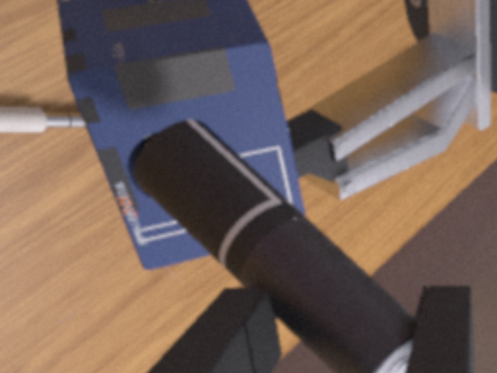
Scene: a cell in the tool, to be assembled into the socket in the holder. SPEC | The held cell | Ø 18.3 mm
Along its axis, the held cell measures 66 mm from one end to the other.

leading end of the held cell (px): (173, 155)
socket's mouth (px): (174, 167)
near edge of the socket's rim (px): (164, 130)
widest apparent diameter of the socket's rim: 91 px
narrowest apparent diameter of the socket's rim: 72 px
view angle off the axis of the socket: 32.6°
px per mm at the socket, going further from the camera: 3.9
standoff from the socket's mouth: 11.4 mm
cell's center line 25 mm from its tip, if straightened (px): (192, 226)
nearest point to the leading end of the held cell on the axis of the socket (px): (182, 196)
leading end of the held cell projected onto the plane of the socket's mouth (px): (165, 126)
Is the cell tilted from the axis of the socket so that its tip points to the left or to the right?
left
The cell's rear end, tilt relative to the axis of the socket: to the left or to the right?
right
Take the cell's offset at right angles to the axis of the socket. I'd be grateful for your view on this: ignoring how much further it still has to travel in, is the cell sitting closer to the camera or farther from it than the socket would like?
closer
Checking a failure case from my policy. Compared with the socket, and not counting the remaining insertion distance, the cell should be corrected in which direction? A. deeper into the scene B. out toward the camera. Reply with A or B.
A
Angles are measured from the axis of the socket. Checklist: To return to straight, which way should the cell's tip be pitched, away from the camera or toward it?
The tip should be pitched 19.2° away from the camera.
